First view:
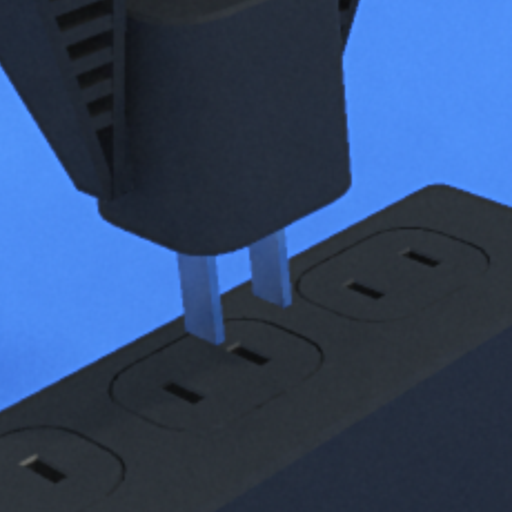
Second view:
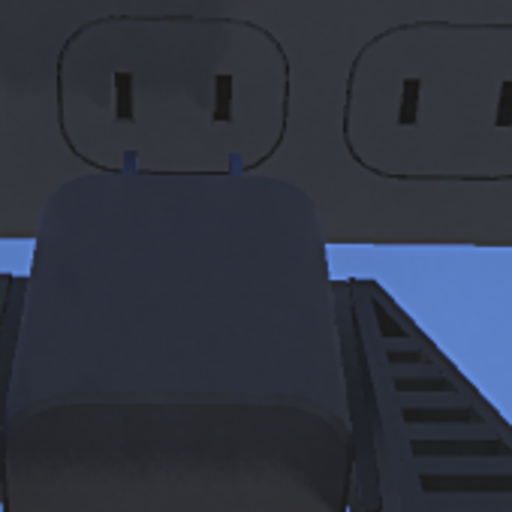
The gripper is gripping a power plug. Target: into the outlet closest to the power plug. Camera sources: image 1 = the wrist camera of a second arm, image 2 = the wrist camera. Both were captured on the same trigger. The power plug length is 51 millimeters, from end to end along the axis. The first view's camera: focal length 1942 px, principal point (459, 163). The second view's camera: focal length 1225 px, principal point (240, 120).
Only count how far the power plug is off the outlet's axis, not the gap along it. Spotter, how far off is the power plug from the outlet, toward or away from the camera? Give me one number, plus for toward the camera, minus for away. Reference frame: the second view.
-5 mm
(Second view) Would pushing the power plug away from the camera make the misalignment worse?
Yes
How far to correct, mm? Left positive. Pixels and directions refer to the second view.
1 mm
